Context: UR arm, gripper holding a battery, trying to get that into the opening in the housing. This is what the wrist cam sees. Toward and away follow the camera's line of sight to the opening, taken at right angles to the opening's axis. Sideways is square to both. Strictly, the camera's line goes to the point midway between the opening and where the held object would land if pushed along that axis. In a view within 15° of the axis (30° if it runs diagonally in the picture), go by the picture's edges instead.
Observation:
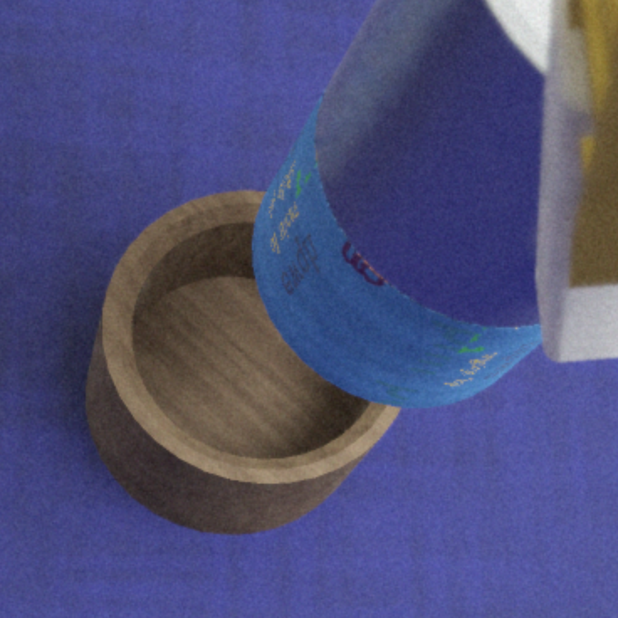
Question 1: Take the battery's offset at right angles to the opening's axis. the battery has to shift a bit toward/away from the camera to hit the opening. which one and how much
away, 2 mm
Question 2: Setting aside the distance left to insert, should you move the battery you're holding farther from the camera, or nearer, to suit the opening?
Farther
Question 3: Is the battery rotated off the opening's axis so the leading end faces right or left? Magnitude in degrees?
left, 3°
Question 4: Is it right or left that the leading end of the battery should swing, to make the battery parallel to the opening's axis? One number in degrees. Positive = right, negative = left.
3
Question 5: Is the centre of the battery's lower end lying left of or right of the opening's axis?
right
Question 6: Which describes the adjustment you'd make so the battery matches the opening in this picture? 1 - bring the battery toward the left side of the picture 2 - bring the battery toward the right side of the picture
1
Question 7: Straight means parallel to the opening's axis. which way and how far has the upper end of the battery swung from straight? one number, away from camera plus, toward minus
+2°
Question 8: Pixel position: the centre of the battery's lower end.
[399, 267]
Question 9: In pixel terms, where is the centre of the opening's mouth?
[264, 332]
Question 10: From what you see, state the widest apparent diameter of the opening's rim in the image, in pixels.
259 px
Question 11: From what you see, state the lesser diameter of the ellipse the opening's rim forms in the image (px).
233 px
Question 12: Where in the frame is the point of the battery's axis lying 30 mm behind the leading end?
[504, 141]
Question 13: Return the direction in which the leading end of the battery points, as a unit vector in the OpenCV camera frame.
[-0.41, 0.34, 0.85]
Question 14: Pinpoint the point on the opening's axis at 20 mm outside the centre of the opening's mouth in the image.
[294, 274]
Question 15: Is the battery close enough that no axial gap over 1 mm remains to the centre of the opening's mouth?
no
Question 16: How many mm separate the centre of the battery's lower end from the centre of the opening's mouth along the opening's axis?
40 mm
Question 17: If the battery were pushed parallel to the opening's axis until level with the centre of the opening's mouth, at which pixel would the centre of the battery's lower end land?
[321, 384]
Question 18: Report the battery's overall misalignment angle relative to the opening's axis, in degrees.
4°
